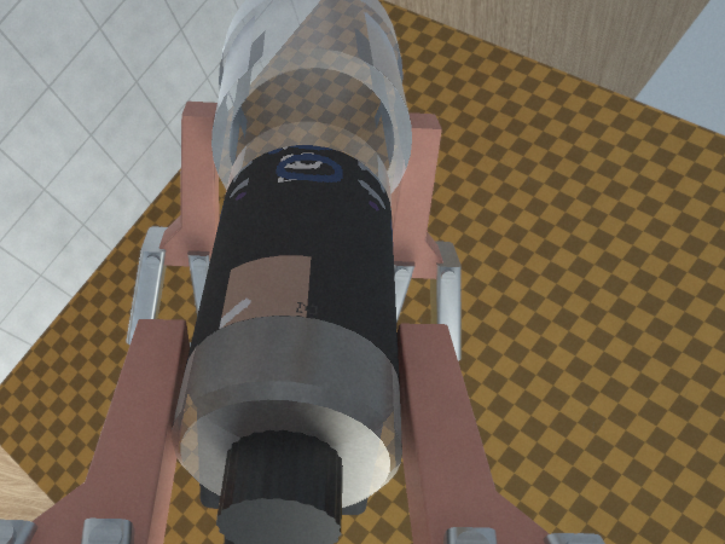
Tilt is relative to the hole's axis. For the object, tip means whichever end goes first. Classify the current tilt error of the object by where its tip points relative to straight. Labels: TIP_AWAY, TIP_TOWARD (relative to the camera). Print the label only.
TIP_TOWARD

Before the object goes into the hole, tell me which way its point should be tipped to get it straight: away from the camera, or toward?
Away

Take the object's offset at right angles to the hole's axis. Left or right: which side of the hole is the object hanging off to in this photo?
left

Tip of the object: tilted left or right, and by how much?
Right by 3°

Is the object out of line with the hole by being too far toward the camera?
Yes

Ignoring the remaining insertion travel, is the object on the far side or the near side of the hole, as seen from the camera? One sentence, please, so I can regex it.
It is on the near side.

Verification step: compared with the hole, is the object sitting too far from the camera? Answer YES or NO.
NO
